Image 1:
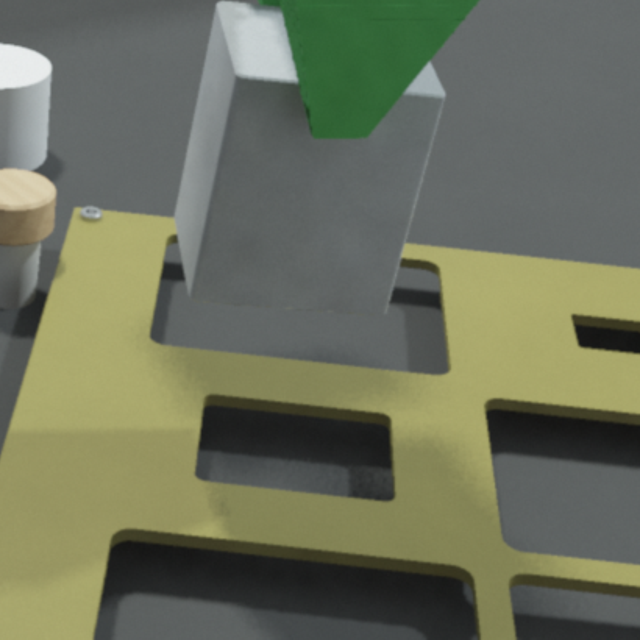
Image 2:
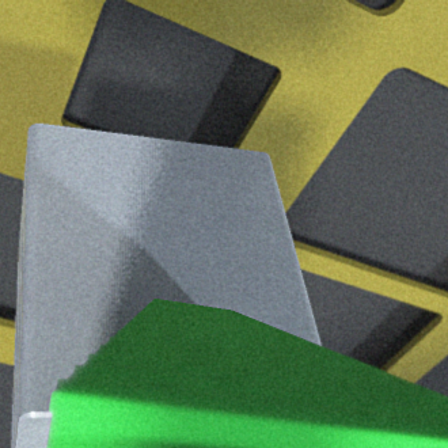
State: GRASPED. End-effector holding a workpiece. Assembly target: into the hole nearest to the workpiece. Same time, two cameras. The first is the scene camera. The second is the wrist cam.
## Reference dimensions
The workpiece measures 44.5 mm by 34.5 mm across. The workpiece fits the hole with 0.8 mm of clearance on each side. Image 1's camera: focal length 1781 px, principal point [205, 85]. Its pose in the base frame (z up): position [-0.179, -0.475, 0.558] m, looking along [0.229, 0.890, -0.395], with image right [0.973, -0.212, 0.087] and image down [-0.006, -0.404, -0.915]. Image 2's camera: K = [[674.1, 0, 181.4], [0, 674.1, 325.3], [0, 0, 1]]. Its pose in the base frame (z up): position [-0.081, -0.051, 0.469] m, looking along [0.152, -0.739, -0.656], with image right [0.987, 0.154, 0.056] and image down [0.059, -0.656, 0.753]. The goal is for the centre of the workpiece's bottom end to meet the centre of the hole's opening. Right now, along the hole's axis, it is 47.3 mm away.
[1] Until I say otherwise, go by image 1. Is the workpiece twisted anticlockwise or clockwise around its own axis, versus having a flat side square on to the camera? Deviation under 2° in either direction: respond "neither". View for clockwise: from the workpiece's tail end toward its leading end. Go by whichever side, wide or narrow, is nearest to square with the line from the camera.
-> Anticlockwise
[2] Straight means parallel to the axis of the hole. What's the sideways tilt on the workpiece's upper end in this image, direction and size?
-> Right, 6°
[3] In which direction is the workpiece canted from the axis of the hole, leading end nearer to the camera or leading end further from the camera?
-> Further
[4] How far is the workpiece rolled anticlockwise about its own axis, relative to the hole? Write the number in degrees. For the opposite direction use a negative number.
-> +11
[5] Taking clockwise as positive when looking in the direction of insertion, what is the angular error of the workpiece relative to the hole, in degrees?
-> -11°
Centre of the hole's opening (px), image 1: [296, 445]
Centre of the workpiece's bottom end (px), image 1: [277, 264]
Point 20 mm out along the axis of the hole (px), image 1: [305, 373]
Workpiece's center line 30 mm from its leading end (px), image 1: [303, 151]
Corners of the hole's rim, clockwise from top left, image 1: [204, 392], [391, 413], [395, 503], [193, 480]
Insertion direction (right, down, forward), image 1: [-0.09, 0.91, 0.39]
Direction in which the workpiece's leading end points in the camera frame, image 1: [-0.17, 0.87, 0.46]
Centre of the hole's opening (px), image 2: [169, 98]
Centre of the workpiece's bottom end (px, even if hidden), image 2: [138, 206]
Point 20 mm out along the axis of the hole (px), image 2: [173, 145]
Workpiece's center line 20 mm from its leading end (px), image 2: [146, 284]
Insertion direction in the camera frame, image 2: [-0.06, -0.75, 0.66]
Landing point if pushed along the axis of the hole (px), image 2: [135, 82]
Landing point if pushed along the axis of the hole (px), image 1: [256, 439]
